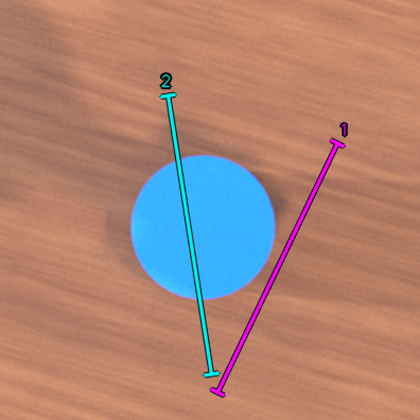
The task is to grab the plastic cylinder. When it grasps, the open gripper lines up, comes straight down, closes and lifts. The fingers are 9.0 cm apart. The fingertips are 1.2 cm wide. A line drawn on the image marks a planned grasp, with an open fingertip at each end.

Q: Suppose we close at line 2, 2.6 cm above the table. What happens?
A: It's held firmly, and lifts cleanly.
